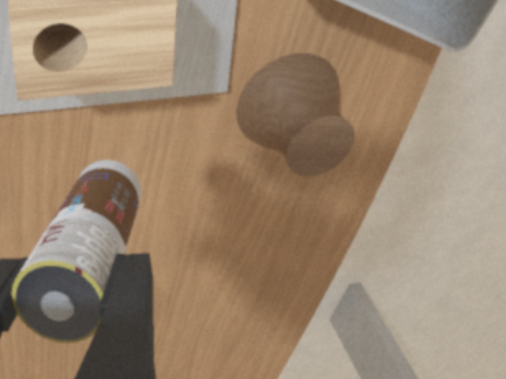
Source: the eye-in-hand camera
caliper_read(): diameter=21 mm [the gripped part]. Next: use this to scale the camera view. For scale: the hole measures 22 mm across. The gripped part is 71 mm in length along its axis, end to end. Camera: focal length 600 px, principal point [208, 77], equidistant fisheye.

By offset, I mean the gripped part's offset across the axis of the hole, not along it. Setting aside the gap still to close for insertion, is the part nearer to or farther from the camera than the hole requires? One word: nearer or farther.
farther

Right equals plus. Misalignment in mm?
7 mm

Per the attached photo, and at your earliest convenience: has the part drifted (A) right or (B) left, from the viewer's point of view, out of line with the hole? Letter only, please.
A

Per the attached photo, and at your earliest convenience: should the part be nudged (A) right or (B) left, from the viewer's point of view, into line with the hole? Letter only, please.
B

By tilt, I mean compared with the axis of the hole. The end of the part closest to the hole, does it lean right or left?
It leans right.

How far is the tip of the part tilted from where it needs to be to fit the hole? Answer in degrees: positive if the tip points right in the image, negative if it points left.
+14.5°

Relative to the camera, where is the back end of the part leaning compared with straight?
Toward the camera

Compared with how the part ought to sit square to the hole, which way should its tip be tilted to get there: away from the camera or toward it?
Toward it
